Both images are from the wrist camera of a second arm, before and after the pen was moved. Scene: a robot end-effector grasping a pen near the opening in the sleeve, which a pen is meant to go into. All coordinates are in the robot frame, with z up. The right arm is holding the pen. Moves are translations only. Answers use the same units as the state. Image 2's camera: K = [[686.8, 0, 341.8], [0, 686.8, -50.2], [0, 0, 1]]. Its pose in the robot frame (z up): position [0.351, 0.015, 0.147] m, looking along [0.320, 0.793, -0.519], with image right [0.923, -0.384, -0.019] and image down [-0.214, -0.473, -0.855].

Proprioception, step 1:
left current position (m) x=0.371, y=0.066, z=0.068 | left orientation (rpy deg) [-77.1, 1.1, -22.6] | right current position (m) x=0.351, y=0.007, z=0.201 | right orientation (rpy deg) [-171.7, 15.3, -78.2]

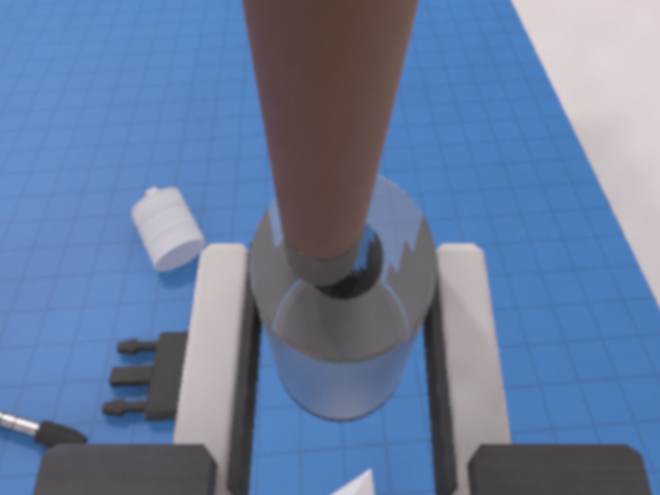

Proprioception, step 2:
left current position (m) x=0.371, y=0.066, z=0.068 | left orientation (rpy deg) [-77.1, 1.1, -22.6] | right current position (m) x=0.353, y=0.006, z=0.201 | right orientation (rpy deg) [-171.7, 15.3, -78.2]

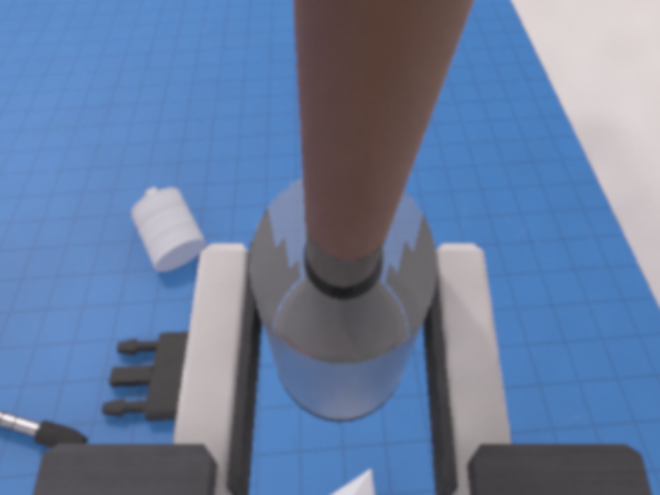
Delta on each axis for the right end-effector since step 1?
x=0.002, y=-0.001, z=0.000

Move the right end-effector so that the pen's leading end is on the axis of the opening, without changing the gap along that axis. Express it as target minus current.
x=0.000, y=0.000, z=0.000

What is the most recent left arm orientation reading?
[-77.1, 1.1, -22.6]
